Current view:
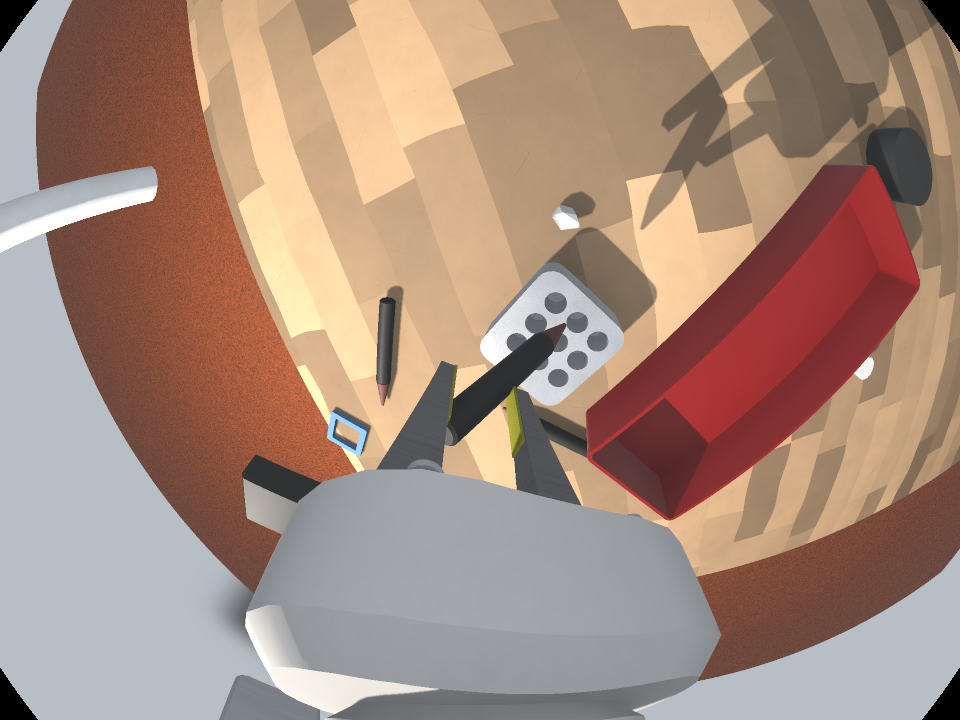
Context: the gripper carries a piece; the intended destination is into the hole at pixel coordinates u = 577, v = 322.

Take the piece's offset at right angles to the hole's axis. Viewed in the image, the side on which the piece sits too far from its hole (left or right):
Left

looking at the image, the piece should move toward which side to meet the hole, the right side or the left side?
the right side

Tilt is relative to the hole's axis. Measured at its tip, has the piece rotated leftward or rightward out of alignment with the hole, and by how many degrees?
Rightward, 23°

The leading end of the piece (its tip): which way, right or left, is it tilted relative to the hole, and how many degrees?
Right, 23°

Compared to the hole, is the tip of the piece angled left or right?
Right.

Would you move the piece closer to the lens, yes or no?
No

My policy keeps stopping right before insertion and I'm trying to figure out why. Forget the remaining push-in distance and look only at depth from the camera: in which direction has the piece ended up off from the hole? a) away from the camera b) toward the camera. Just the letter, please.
b

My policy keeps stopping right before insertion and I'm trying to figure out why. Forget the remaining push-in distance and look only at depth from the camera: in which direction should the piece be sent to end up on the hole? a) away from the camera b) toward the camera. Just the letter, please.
a
